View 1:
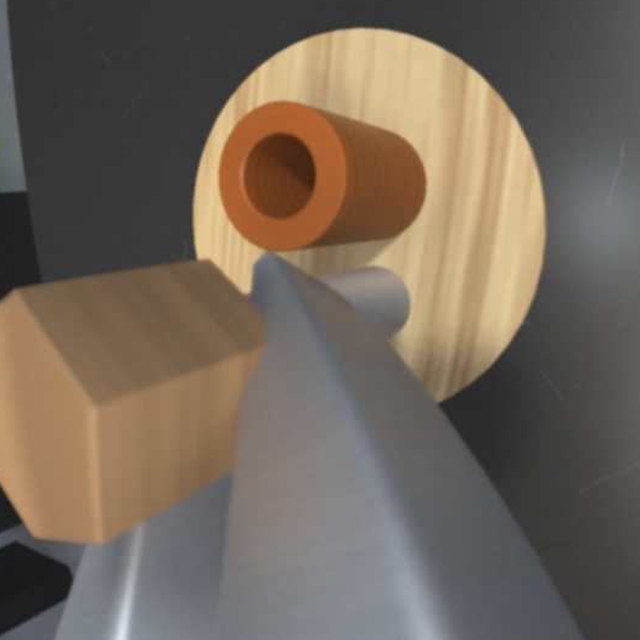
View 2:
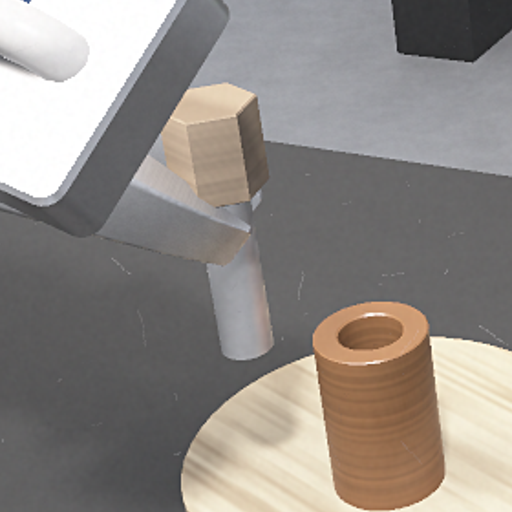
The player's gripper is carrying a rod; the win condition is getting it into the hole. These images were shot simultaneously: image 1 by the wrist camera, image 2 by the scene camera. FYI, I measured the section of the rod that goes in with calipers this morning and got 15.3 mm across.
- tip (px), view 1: (376, 302)
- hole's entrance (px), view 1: (276, 175)
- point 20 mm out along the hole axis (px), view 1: (218, 172)
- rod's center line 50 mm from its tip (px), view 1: (218, 359)
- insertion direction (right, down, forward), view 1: [0.61, -0.21, 0.77]
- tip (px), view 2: (247, 345)
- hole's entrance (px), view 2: (370, 331)
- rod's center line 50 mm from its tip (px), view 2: (222, 196)
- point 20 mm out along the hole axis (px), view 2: (362, 273)
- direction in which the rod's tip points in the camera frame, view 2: [0.06, 0.91, 0.40]
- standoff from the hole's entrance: 0 mm
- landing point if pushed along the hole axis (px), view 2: (247, 346)
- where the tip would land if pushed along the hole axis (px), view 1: (376, 302)
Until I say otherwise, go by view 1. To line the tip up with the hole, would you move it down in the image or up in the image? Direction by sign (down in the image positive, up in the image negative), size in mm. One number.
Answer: -29
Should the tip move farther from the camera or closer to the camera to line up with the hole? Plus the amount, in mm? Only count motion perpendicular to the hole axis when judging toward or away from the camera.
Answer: farther, 22 mm
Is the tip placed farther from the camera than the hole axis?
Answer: no
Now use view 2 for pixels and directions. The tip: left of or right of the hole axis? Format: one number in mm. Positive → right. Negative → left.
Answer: -36
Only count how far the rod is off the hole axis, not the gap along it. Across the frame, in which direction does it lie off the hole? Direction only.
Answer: left
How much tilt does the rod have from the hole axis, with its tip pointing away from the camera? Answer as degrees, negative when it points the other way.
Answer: 0
